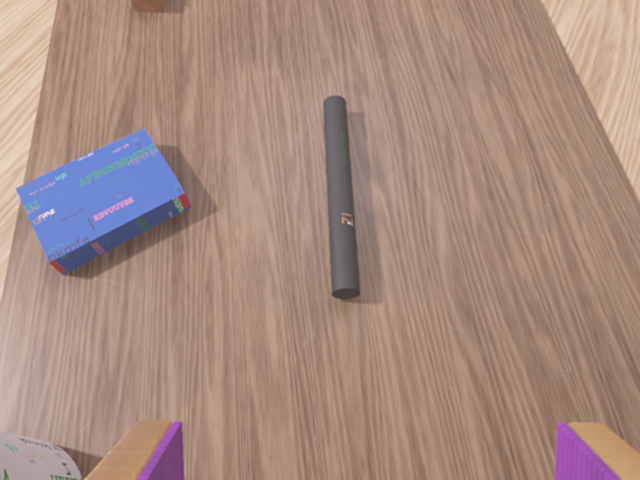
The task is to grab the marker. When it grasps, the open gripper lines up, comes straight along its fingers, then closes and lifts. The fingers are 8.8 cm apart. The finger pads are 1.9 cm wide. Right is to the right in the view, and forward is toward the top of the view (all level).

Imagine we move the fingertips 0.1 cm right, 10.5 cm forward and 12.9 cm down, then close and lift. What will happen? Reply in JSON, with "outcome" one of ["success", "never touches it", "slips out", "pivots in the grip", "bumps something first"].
{"outcome": "success"}

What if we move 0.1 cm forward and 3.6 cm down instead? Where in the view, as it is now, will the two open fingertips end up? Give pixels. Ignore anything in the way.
[214, 465] and [505, 466]

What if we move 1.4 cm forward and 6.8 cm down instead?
[234, 433] and [473, 435]
